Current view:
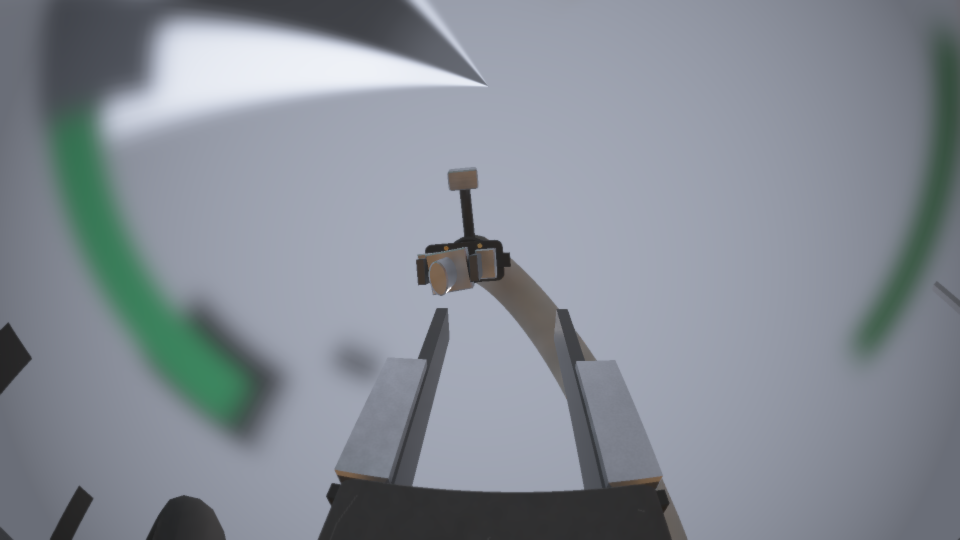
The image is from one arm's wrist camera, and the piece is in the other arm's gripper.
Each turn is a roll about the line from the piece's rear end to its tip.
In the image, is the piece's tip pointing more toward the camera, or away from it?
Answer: toward

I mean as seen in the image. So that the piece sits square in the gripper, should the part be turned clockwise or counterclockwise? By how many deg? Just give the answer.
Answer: clockwise, 6°
